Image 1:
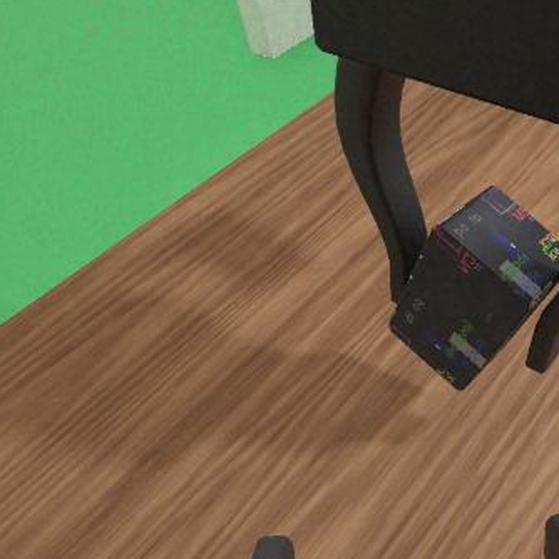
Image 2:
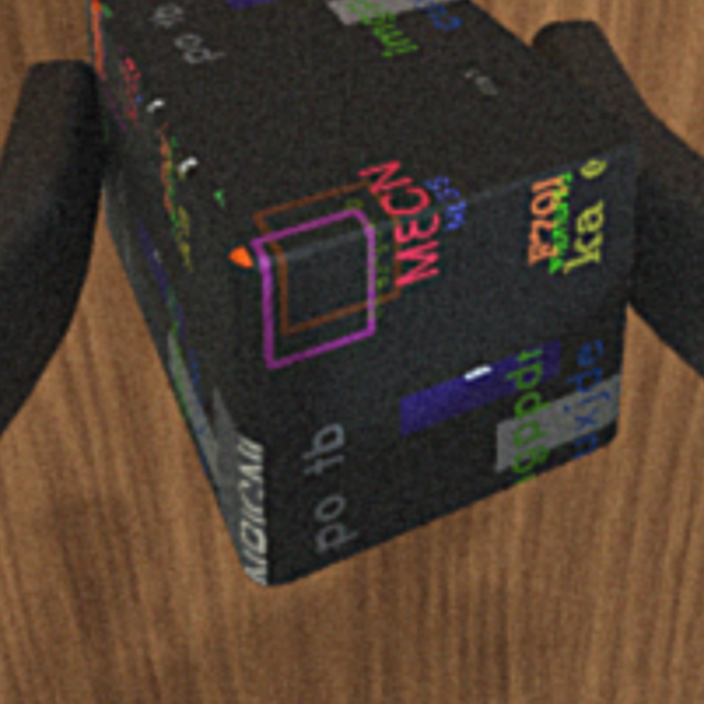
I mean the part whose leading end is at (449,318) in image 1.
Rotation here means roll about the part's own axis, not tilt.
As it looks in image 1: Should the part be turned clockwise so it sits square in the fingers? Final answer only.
No
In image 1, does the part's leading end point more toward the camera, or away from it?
Toward
